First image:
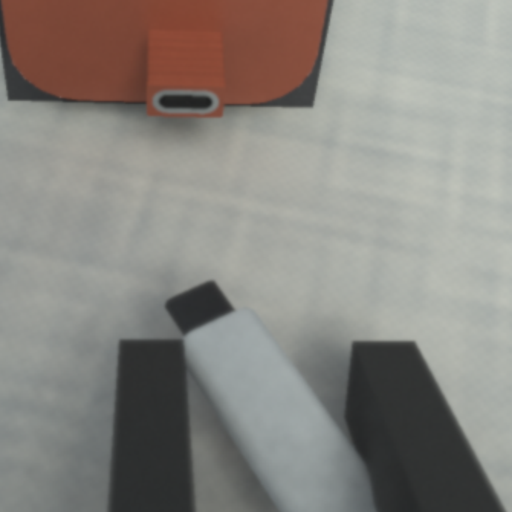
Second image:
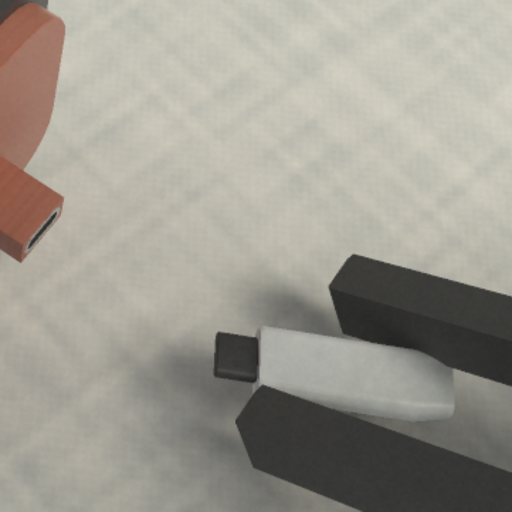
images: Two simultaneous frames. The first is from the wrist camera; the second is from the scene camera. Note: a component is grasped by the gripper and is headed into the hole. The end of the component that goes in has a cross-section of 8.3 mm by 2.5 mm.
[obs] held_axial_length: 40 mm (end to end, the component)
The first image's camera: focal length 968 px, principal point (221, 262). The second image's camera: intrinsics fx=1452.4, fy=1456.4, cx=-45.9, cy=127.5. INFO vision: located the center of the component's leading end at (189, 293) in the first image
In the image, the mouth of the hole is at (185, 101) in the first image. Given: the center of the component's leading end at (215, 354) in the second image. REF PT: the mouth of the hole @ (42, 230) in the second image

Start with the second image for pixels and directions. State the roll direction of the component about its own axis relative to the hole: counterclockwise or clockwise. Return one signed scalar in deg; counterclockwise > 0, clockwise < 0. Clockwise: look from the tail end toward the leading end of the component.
0
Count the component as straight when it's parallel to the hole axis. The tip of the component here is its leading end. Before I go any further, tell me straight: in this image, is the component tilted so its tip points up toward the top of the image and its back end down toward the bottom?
No
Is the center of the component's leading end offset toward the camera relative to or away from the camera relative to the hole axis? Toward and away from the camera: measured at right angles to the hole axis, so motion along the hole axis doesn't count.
away
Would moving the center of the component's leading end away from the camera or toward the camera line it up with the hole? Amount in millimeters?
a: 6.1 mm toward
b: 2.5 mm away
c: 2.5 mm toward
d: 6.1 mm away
c
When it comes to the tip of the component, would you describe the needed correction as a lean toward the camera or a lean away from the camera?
Away
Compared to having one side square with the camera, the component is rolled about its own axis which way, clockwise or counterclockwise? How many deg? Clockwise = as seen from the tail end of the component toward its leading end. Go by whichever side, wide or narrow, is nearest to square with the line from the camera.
clockwise, 26°
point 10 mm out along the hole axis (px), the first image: (186, 145)
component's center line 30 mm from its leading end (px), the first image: (307, 465)
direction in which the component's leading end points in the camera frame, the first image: [-0.52, -0.71, 0.47]
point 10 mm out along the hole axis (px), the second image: (89, 261)
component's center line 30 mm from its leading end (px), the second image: (391, 381)
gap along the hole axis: 36.3 mm
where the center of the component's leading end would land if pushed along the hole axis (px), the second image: (41, 237)
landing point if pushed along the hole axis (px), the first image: (185, 114)
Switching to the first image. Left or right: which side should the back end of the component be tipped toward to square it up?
Left
